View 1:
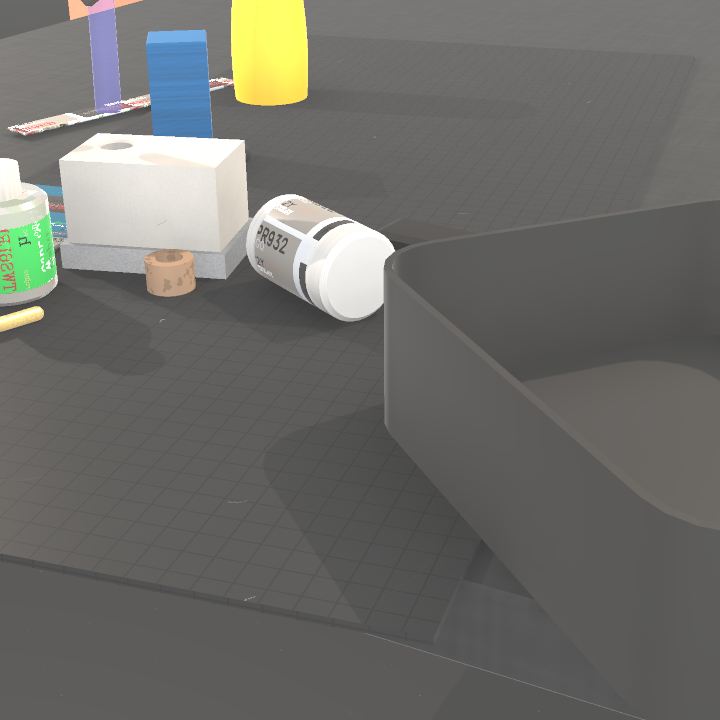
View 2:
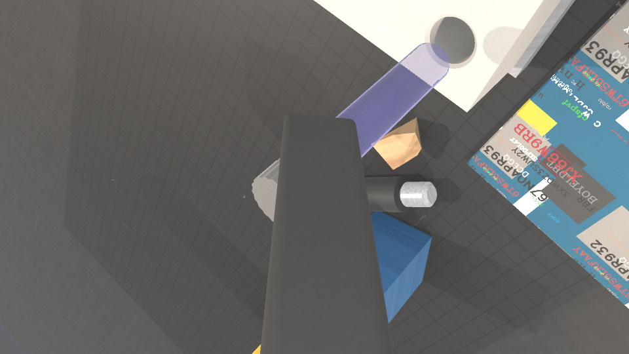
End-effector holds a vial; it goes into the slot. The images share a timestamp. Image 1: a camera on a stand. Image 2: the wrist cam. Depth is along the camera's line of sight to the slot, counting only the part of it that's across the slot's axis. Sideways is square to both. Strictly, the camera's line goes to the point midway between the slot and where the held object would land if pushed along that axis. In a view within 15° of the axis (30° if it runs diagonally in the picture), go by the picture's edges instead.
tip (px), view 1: (108,111)
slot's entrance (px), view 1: (116,144)
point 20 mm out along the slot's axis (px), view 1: (112,97)
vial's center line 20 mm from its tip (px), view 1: (105,62)
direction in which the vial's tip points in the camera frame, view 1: [0.01, 0.95, 0.32]
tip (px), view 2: (432,60)
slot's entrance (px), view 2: (450,41)
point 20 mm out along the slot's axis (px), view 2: (414,68)
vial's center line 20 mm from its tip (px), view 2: (391,97)
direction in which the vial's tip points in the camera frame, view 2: [0.61, -0.57, 0.55]
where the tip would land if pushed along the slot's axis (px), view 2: (456,41)
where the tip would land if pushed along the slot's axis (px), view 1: (112,145)
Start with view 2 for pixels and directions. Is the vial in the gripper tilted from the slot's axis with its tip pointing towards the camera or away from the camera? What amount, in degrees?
6 degrees towards
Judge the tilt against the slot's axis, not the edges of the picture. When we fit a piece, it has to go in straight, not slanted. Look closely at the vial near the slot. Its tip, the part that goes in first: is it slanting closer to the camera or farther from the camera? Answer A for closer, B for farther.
A
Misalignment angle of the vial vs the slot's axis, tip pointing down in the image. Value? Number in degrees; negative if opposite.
-3
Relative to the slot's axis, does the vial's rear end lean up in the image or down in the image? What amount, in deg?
3 degrees down
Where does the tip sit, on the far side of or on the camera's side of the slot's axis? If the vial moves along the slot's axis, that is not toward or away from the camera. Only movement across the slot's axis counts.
camera's side
